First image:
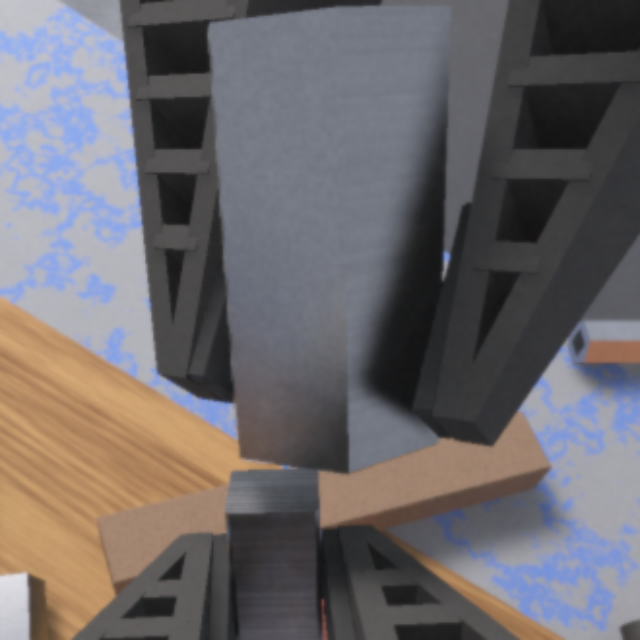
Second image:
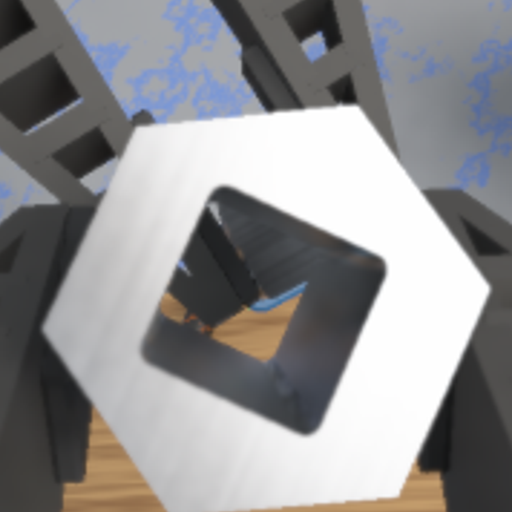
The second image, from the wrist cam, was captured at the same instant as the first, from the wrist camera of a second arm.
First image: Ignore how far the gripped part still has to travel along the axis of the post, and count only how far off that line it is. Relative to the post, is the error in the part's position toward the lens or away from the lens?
Away from the lens
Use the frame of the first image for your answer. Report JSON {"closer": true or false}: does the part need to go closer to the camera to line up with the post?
{"closer": true}
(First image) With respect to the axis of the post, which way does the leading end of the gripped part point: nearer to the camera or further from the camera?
Nearer
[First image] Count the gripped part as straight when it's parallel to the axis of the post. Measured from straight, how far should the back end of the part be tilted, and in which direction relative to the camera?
4°, toward the camera
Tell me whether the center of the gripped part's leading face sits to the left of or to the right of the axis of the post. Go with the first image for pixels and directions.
Right
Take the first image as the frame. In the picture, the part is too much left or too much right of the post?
Too much right
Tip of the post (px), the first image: (273, 489)
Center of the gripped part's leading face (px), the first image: (331, 433)
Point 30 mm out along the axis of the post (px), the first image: (257, 190)
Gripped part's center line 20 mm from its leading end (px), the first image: (326, 234)
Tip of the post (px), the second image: (290, 224)
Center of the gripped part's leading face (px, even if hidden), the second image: (238, 280)
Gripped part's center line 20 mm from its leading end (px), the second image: (249, 292)
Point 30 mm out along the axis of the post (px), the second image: (310, 194)
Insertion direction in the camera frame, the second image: [0.05, 0.15, 0.99]
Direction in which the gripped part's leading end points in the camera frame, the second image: [0.02, 0.09, 1.00]
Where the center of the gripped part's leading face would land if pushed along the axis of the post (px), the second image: (239, 282)
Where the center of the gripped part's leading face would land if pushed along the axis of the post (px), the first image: (332, 478)
